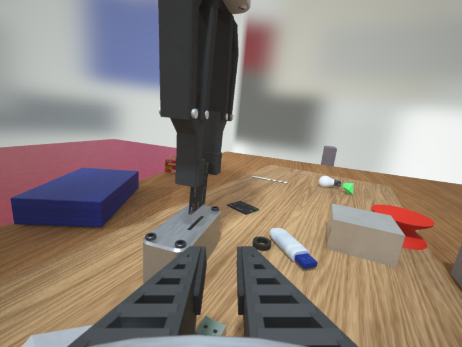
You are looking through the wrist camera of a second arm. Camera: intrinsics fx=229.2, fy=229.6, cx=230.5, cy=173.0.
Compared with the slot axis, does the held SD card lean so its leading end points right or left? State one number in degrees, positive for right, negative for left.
-2
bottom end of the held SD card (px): (197, 208)
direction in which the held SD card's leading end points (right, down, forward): [-0.12, 0.96, 0.23]
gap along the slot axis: 11.6 mm
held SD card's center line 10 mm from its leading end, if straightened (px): (198, 195)
